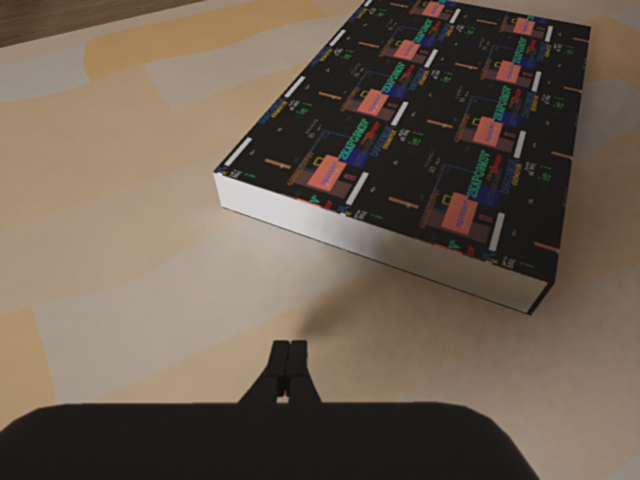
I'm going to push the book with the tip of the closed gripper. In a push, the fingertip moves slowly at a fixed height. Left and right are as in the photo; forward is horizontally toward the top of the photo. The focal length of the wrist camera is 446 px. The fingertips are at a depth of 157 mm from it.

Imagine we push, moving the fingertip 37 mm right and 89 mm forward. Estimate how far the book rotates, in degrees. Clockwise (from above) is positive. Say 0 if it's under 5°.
0

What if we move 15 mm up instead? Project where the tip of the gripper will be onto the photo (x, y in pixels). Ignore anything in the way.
(288, 329)
